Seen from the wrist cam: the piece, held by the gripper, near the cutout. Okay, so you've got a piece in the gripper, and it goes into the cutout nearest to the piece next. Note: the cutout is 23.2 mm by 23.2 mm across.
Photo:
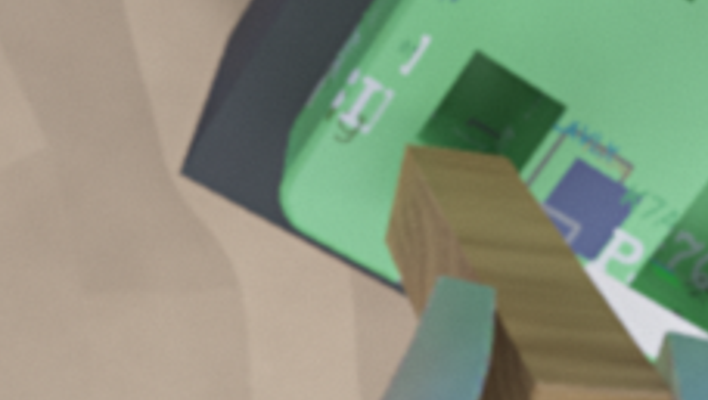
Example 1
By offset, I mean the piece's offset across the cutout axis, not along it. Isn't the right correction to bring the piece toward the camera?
Yes
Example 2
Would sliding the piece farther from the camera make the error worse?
Yes
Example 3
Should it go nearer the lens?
Yes
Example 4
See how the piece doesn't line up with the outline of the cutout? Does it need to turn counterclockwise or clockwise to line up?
clockwise
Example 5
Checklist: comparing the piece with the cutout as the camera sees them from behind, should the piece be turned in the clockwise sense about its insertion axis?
Yes
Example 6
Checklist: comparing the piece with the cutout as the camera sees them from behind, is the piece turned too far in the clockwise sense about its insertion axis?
No
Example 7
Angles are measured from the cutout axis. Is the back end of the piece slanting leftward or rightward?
It slants rightward.
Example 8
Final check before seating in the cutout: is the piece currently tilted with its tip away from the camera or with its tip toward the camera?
It is tilted with its tip 2° toward the camera.
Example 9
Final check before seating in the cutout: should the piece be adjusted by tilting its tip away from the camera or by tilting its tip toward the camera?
It should be adjusted by tilting its tip 2° away from the camera.
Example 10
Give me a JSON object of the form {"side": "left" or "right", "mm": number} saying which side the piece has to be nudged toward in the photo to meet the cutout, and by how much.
{"side": "right", "mm": 12}
